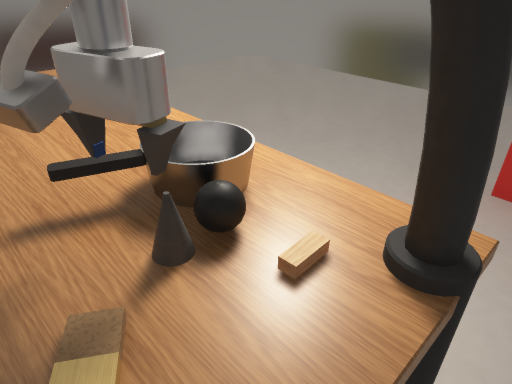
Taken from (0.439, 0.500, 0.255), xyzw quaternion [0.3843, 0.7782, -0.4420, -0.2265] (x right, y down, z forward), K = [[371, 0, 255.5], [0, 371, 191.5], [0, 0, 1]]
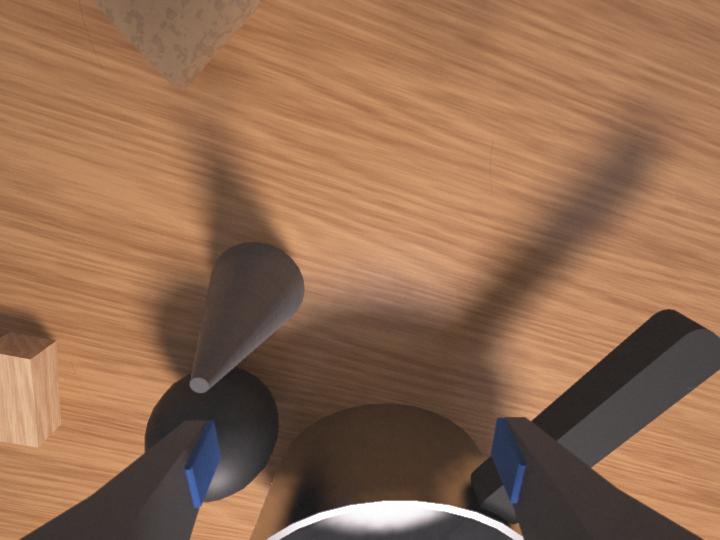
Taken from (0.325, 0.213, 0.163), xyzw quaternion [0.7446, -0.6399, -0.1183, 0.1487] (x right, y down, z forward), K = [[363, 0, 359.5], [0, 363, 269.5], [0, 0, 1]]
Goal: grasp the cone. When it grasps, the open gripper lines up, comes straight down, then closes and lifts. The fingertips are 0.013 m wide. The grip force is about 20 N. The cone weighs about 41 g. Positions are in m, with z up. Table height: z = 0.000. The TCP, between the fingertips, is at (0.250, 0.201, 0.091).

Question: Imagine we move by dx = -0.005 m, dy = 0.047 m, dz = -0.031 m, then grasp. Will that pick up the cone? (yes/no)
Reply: yes
